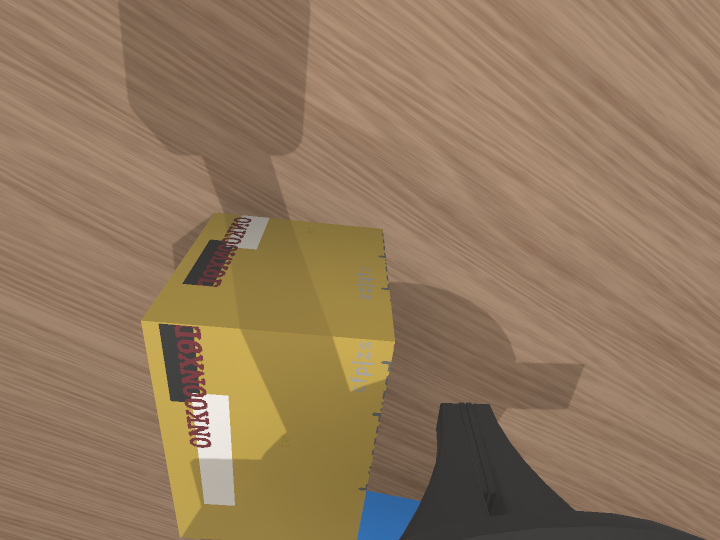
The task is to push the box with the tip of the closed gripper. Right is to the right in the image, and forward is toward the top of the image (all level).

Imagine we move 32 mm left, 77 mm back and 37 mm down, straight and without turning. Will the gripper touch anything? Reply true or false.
true
